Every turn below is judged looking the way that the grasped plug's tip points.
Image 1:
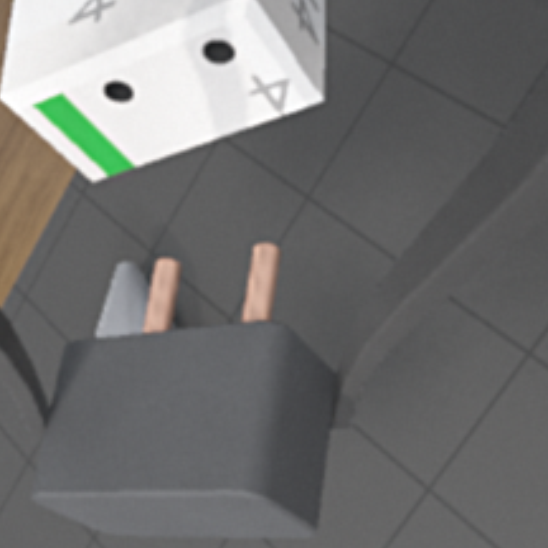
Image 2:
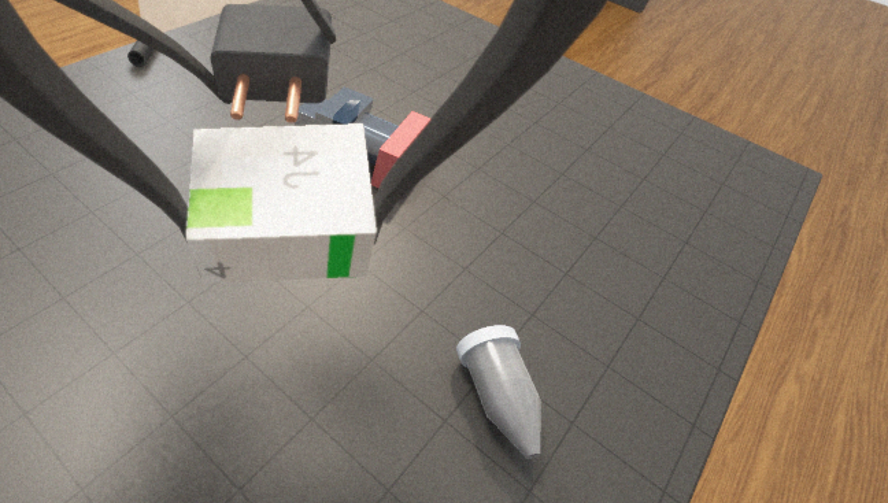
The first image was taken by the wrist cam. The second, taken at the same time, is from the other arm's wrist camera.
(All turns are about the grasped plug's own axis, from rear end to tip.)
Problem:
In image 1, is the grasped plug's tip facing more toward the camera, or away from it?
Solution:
Away
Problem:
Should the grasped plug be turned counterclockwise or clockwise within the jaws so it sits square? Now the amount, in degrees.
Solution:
Clockwise, 31°
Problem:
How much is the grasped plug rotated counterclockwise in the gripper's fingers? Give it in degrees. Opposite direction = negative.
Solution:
31
